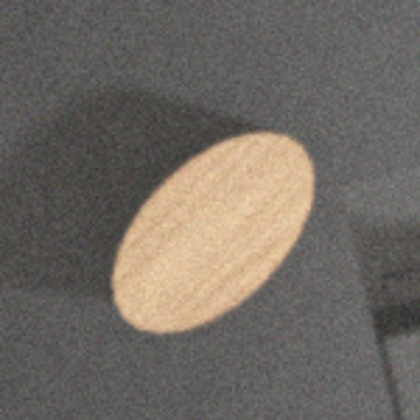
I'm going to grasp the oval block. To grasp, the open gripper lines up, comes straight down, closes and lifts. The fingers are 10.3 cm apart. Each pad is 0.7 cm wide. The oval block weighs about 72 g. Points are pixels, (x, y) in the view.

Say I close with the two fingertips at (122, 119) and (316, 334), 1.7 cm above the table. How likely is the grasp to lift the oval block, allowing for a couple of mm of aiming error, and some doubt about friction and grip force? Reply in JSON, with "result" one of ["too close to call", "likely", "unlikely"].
{"result": "likely"}
